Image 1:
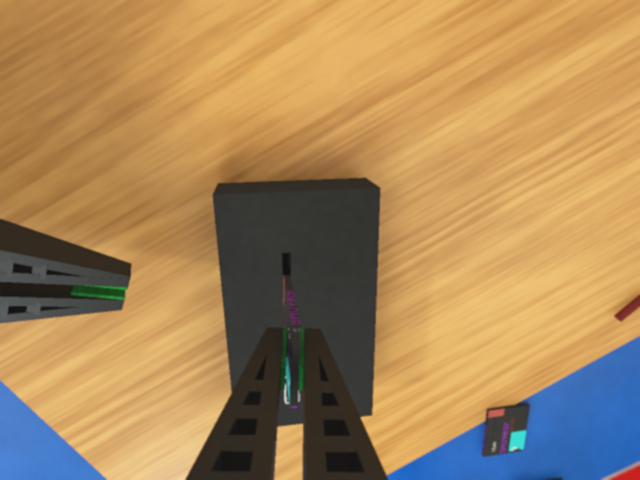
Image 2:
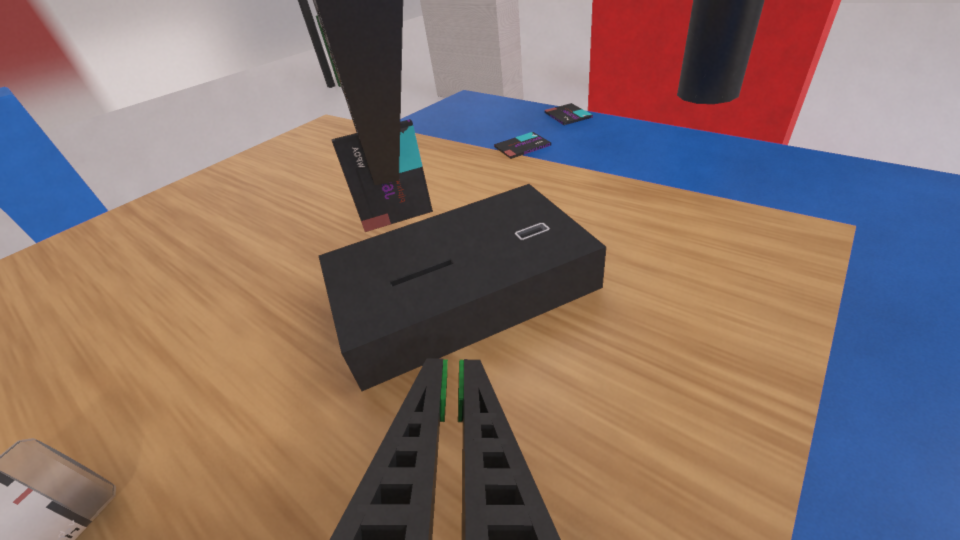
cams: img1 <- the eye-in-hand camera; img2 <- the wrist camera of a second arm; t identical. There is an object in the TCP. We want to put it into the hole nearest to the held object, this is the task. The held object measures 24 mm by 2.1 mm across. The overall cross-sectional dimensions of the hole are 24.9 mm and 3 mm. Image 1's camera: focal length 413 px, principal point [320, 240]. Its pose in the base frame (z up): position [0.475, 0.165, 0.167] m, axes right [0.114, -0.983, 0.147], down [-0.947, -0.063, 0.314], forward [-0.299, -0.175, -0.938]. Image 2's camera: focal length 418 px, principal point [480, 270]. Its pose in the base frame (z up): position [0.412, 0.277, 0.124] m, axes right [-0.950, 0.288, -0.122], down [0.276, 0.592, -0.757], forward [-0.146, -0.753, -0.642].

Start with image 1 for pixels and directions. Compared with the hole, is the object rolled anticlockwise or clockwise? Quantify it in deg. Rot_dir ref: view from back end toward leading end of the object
clockwise, 3°
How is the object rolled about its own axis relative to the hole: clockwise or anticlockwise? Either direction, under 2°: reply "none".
clockwise
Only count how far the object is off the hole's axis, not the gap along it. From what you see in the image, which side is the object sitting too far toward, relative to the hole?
The left
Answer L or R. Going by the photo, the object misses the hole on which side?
L
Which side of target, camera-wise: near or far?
Near.
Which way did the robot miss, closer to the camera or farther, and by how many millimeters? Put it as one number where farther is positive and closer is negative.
-3.3 mm
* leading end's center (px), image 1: [286, 309]
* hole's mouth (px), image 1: [287, 283]
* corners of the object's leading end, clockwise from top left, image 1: [283, 275], [290, 274], [288, 341], [282, 342]
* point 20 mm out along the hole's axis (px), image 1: [291, 308]
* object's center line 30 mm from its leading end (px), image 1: [294, 365]
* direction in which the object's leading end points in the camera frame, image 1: [-0.15, -0.31, 0.94]
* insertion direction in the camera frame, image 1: [-0.15, -0.31, 0.94]
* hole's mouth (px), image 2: [421, 272]
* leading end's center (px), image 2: [399, 220]
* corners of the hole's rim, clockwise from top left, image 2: [390, 281], [450, 259], [452, 263], [392, 286]
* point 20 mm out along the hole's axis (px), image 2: [410, 230]
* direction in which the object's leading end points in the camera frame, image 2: [0.12, 0.76, 0.64]
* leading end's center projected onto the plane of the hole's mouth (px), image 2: [416, 278]
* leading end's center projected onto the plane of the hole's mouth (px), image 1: [281, 276]
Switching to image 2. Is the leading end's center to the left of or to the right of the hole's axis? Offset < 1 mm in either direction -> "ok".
left
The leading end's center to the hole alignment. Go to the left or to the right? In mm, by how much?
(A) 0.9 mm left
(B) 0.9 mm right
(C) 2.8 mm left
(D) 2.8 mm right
D
